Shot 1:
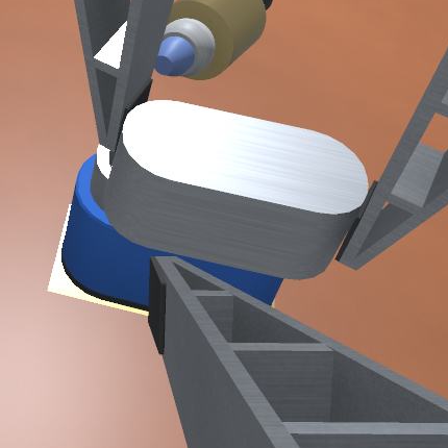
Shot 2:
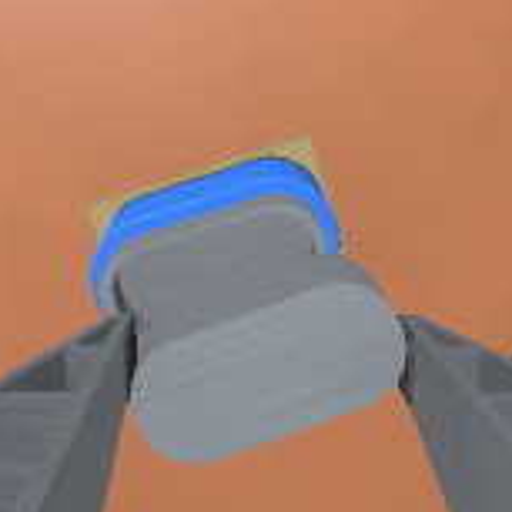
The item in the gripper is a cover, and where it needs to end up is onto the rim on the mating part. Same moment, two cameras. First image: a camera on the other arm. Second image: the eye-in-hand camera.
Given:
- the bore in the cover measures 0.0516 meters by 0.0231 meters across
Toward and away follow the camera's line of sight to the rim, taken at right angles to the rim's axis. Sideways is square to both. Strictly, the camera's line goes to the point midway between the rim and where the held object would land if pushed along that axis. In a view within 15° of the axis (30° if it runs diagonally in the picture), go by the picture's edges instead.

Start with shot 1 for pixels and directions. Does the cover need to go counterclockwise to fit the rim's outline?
No
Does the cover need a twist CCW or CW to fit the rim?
It needs a 3° twist CW.
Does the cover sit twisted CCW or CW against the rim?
It sits twisted 3° CCW.
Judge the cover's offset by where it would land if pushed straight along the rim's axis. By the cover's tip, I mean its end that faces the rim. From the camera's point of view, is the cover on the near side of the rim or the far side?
The near side.
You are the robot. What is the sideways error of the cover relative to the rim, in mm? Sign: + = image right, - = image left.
+8 mm
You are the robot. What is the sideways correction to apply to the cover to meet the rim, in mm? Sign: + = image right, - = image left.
-8 mm
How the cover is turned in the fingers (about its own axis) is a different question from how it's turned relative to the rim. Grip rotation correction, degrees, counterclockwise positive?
-21°
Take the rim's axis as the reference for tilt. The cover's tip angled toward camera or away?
toward
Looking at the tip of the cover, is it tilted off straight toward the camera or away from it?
Toward
